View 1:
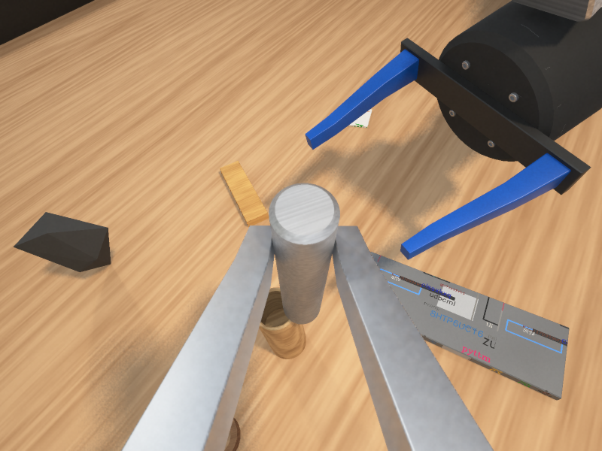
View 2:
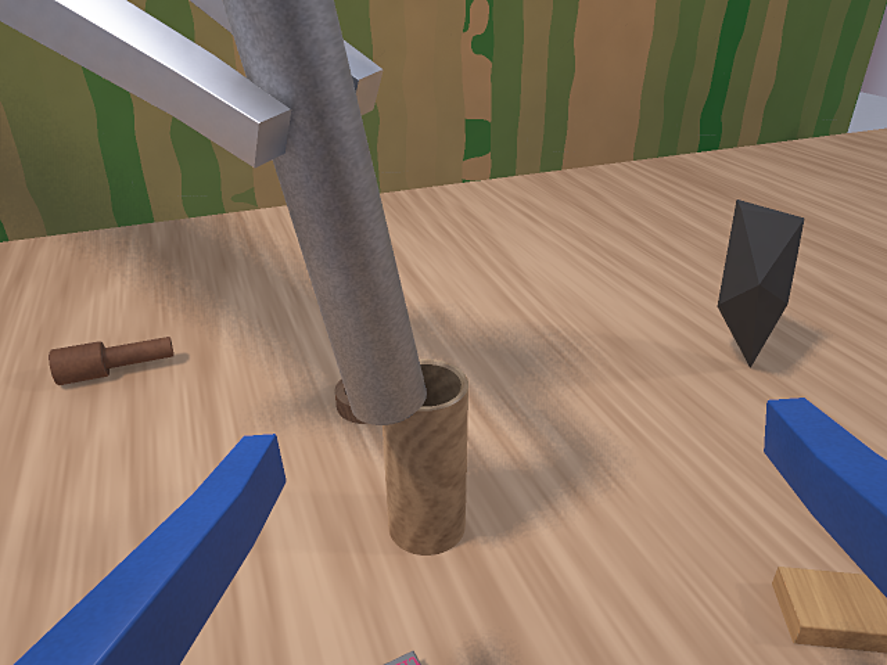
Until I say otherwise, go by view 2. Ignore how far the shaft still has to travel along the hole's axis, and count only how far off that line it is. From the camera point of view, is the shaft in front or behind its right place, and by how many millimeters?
In front, 12.8 mm
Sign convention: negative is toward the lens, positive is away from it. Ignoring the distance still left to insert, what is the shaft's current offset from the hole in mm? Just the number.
-12.8
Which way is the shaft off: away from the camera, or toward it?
toward
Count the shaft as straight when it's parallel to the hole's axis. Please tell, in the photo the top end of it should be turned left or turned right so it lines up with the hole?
right
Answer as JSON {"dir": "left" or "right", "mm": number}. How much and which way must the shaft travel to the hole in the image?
{"dir": "right", "mm": 10.1}
